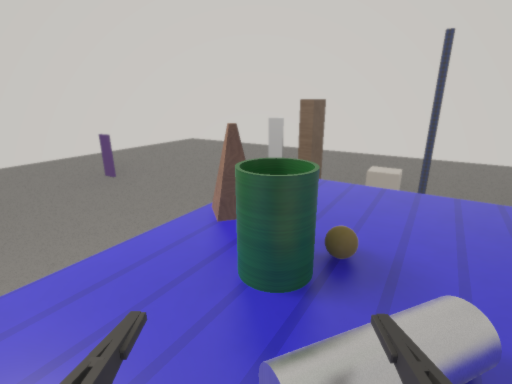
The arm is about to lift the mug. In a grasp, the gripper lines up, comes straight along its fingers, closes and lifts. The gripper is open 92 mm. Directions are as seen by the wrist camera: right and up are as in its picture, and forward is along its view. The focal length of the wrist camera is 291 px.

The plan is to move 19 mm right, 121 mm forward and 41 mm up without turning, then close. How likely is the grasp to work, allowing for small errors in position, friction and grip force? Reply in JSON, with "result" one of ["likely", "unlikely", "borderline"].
{"result": "likely"}
